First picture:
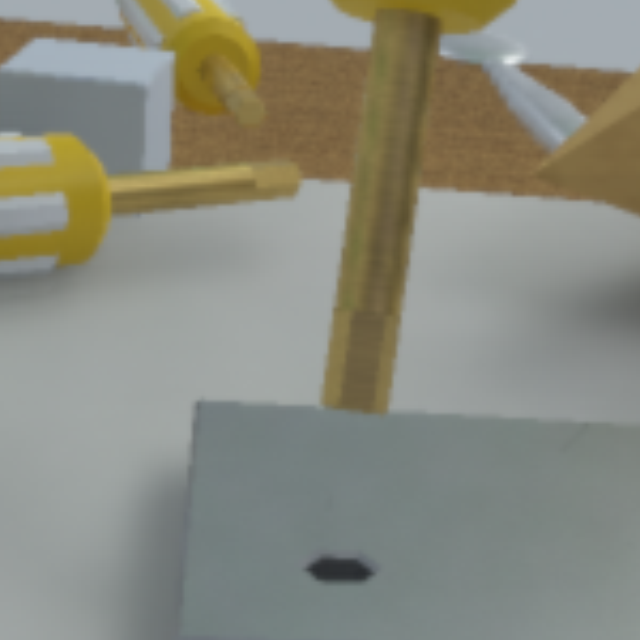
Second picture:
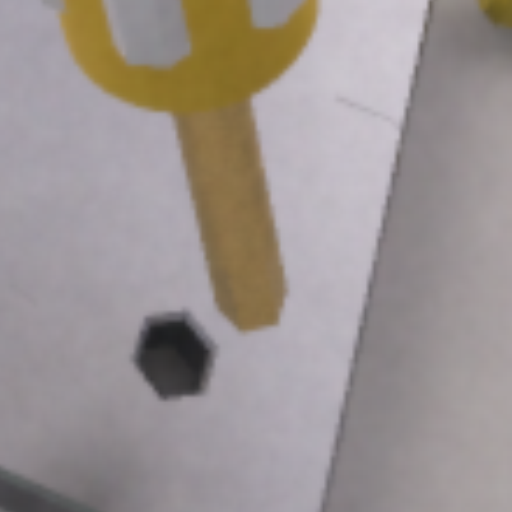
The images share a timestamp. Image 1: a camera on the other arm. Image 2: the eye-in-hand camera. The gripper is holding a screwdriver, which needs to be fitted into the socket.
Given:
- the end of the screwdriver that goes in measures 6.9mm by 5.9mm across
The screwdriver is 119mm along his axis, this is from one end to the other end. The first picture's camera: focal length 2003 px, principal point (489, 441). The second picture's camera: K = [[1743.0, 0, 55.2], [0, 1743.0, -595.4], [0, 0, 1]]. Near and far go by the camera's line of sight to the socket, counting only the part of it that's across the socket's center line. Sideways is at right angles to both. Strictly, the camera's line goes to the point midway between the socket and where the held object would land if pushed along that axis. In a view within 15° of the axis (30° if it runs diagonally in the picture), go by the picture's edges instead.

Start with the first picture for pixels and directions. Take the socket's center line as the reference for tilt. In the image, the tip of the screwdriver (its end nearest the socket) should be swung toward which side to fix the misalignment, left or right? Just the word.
right
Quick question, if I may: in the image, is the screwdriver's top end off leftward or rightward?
It is off 3° rightward.
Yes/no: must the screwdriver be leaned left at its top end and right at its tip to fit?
yes
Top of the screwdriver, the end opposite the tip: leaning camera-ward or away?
Away
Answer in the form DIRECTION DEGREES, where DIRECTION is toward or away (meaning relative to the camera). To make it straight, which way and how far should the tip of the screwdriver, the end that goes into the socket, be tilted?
away 20
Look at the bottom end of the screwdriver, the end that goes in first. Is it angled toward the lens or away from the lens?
toward
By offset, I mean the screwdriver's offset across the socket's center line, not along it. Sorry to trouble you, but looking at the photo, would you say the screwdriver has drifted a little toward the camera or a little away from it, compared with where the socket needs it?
toward
